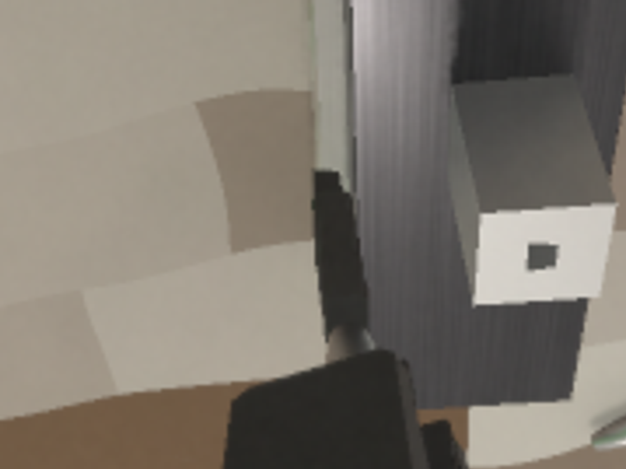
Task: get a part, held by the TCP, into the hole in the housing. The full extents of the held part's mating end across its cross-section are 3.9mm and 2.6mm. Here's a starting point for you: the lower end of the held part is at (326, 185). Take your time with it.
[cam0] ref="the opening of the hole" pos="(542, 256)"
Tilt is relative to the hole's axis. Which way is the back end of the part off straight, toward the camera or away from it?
Toward the camera, by 12°.

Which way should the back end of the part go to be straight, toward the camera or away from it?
Away from the camera, by 12°.

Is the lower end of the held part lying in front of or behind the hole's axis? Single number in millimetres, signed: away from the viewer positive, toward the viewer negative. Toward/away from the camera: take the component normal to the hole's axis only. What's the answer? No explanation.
-18.5

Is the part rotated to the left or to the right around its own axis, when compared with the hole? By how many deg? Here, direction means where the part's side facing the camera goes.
Hard to tell from this view: somewhere between 12° left and 22° right. A closer look or another angle would help.
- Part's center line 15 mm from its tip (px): (341, 285)
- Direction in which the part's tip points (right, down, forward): [0.01, -0.53, 0.85]
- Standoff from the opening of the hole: 2.0 mm
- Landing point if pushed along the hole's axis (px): (324, 169)
